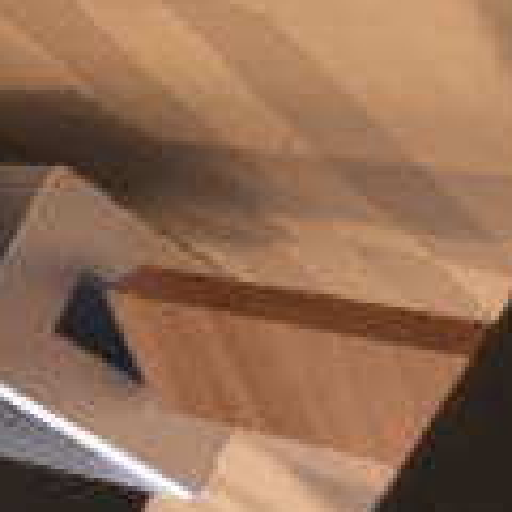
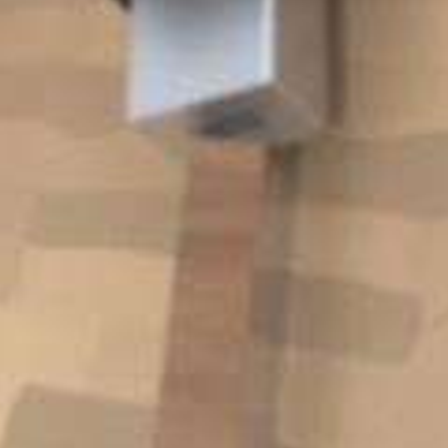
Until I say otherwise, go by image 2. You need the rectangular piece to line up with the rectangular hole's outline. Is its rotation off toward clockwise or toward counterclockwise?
It's off toward clockwise.
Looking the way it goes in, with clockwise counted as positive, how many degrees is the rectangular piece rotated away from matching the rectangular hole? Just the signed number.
+31
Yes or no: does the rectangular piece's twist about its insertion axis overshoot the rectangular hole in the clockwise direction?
Yes
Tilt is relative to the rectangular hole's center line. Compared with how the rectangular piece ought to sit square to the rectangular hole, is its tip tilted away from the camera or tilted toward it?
Toward it
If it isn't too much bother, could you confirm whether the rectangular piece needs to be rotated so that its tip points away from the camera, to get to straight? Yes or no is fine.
Yes
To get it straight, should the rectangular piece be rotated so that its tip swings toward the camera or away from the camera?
Away from the camera
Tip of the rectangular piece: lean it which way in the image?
Left
